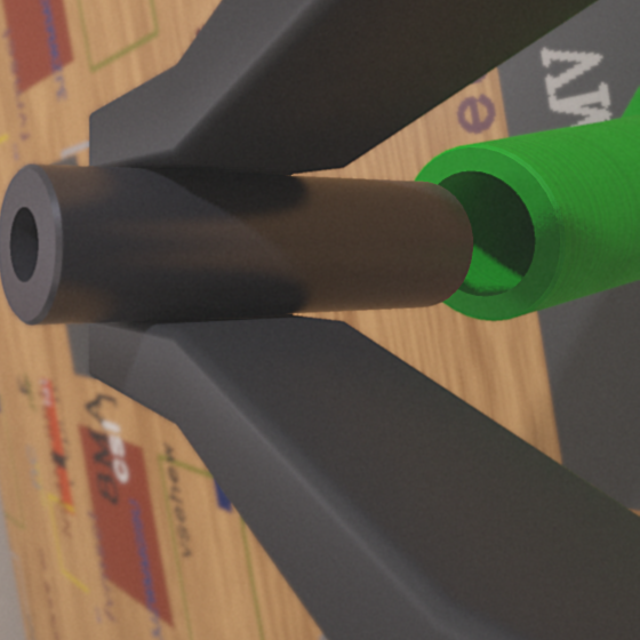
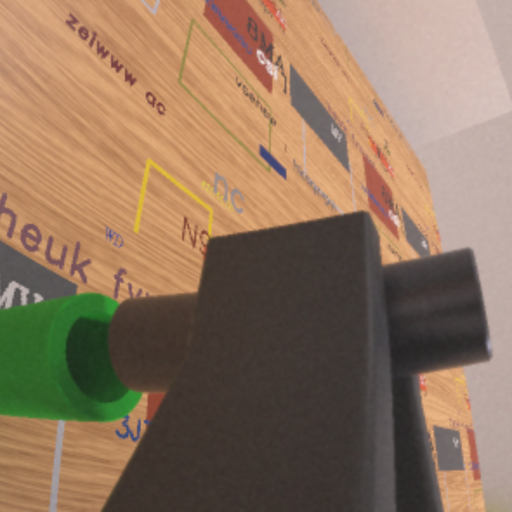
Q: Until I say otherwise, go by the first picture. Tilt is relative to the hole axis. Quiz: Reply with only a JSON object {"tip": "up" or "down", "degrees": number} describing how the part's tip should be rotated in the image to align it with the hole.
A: {"tip": "up", "degrees": 9}
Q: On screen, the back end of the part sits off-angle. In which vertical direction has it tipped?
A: Up
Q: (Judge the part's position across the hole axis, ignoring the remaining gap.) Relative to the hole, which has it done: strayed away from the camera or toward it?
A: away
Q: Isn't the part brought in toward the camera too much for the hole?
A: No
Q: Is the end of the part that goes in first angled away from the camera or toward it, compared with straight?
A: away
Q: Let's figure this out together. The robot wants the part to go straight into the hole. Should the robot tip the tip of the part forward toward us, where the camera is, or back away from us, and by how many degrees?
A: Forward toward us, 3 degrees.
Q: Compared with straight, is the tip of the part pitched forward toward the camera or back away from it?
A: The tip is pitched back away from the camera.
